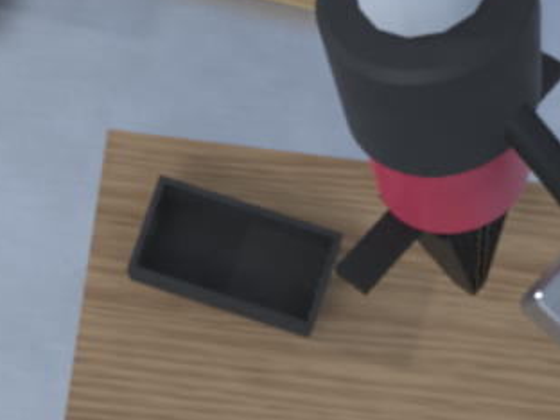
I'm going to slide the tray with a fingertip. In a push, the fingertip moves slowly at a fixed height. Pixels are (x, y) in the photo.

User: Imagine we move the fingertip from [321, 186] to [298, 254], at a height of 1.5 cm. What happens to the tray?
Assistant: It slides, and turns clockwise by about 20° (seen from above).

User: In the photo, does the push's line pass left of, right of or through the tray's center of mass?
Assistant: Right of it

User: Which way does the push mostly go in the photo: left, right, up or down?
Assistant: down
